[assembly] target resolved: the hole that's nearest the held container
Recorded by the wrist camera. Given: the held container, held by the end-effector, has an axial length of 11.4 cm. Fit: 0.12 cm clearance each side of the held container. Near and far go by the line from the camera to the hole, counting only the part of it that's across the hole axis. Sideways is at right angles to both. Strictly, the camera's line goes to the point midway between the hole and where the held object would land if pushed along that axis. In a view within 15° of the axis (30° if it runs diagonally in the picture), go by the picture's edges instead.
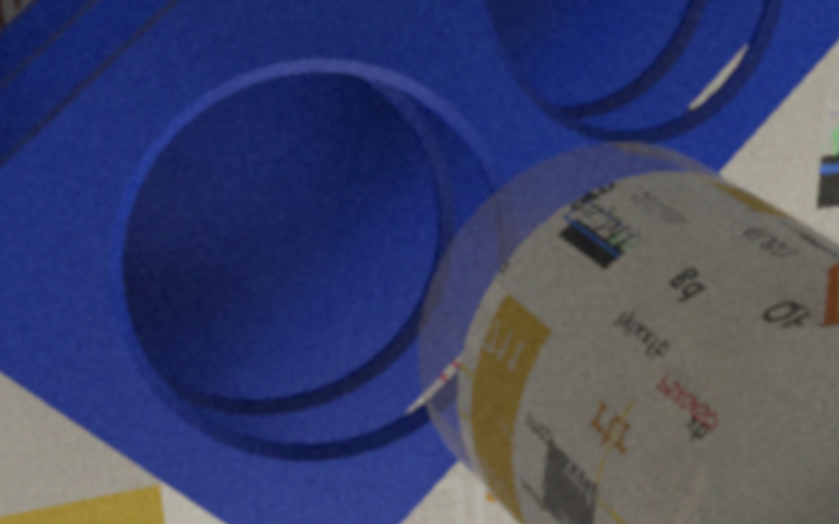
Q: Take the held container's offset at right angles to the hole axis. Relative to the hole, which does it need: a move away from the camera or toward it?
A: toward

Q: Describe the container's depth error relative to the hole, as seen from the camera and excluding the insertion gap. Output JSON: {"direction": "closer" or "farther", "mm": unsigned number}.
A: {"direction": "farther", "mm": 20.0}

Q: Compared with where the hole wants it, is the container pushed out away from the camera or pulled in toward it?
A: Pushed out

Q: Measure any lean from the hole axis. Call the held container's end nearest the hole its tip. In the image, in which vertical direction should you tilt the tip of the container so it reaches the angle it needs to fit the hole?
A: Down

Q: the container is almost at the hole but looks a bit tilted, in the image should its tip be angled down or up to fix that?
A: its tip should be angled down.

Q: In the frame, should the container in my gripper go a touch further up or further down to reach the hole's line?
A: down
